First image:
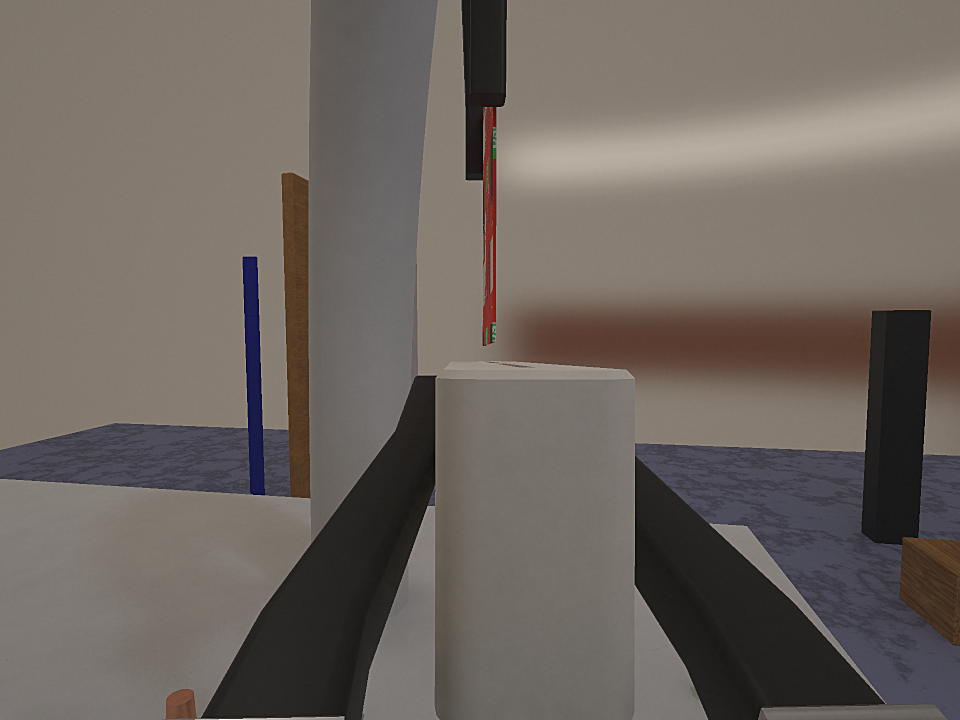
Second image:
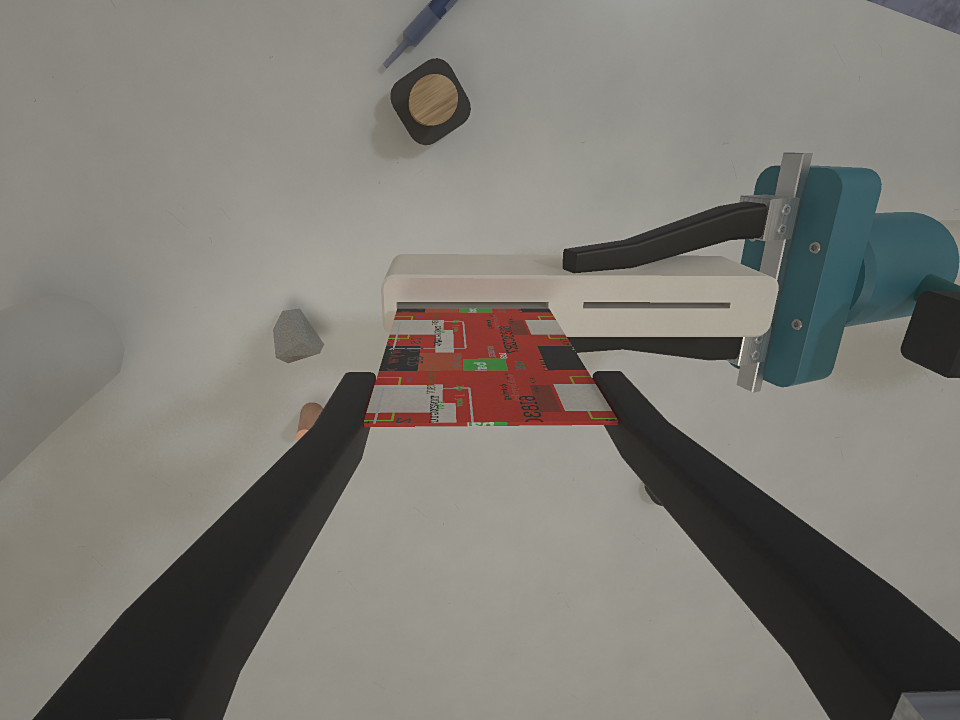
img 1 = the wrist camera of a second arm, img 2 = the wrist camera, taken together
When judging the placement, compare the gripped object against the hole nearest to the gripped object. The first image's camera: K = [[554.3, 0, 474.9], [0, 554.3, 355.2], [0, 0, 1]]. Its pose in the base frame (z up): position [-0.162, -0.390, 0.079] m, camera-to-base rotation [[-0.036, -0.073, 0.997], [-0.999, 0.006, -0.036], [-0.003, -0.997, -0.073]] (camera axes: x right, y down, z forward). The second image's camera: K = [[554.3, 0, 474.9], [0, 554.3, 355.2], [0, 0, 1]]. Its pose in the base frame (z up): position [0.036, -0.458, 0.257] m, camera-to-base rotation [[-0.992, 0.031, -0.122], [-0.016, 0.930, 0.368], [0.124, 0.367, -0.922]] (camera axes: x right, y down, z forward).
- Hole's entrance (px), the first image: [488, 361]
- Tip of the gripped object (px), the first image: [488, 344]
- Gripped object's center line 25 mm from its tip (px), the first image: [488, 265]
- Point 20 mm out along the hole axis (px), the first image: [488, 298]
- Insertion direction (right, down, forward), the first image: [0.00, 1.00, 0.00]
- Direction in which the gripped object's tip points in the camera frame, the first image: [0.00, 1.00, 0.00]
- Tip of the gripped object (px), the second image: [473, 309]
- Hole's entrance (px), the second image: [473, 305]
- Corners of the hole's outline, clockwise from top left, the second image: [396, 301], [548, 302], [548, 308], [396, 308]
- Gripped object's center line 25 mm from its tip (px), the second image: [477, 331]
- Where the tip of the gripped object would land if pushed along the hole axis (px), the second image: [473, 305]
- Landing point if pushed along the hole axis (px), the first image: [488, 361]

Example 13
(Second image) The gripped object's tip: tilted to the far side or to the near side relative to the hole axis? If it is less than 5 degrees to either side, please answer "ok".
ok

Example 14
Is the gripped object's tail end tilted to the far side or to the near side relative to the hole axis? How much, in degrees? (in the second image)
0 degrees

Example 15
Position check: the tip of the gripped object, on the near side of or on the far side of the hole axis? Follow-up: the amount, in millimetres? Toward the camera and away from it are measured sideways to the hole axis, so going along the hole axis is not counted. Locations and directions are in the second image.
0.0 mm

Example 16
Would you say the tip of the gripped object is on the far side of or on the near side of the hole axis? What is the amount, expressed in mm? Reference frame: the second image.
0.0 mm

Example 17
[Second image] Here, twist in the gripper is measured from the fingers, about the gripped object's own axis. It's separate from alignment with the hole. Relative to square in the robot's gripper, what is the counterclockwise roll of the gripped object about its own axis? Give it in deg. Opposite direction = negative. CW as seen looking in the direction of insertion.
0

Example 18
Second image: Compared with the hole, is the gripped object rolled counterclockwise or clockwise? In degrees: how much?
0 degrees
